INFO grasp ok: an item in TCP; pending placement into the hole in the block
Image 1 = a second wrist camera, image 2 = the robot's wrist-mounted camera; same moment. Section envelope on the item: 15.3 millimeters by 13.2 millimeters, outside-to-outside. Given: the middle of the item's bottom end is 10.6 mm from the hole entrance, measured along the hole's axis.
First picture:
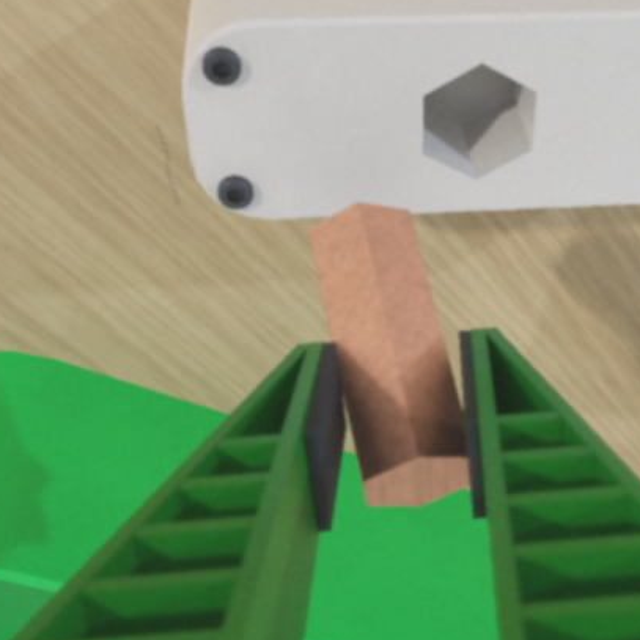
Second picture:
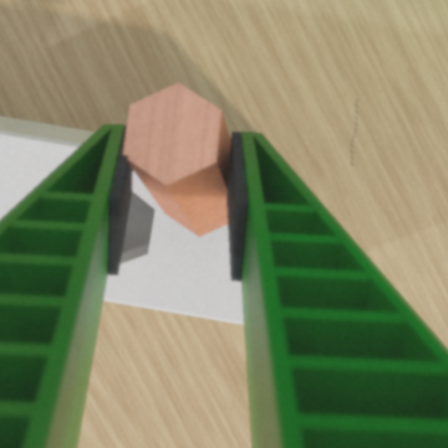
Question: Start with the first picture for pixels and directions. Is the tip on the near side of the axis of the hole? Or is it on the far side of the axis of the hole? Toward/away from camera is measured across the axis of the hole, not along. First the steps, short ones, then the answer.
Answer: The first picture: tip at [361, 236], hole at [479, 123]
The second picture: tip at [203, 195], hole at [112, 225]
Let g be the gap along the axis, d the offset away from the first picture's camera, and s the offset to the right in the first picture
s ≈ -18.2 mm
In the first picture it looks 9.5 mm out along the axis: 0.5 g + 0.86 d + 0.1 s = 9.5
In the second picture it looks -15.1 mm out along the axis: 0.22 g - 0.68 d + 0.7 s = -15.1
Solving: g = 10.7 mm, d = 6.9 mm
=> far side
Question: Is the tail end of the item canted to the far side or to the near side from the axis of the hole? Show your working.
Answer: If it were straight, the item would be seen about 34° from end-on
It's seen about 56° from end-on
Its tail end leans 56 - 34 = 22° to the far side, so its tip points to the near side
=> far side
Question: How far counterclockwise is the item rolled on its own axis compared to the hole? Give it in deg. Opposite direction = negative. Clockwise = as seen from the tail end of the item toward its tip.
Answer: 5
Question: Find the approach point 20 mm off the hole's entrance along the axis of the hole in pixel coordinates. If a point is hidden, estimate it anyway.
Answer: [502, 204]
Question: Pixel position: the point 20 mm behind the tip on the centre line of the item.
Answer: [392, 367]
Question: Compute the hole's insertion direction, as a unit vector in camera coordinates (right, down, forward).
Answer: [-0.13, -0.65, 0.74]
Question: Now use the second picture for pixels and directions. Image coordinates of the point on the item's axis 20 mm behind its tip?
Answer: [188, 164]
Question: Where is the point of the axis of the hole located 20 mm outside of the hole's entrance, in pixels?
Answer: [93, 244]
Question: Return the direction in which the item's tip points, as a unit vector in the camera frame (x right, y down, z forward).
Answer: [0.10, 0.28, 0.95]
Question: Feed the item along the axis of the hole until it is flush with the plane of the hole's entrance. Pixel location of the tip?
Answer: [207, 188]
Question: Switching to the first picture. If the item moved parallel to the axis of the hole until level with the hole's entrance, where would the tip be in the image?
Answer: [356, 192]
